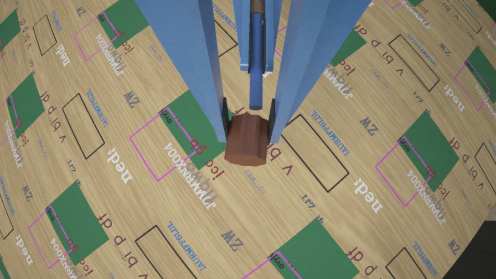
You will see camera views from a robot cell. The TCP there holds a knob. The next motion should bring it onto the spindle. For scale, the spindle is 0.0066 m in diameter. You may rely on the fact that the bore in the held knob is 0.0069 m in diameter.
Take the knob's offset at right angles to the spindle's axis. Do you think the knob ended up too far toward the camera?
Yes

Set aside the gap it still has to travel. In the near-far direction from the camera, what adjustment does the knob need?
Move it farther from the camera.

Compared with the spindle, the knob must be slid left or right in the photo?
Right

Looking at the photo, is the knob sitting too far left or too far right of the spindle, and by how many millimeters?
Too far left, 3 mm

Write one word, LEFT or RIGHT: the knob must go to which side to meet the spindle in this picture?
RIGHT

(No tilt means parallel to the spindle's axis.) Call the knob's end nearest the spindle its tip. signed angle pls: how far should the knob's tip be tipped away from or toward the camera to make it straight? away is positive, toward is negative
-5°

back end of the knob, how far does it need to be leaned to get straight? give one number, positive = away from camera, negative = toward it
+5°

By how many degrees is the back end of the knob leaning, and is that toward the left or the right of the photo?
4°, toward the left.

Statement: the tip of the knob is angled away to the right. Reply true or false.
true

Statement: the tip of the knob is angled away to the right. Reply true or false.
true
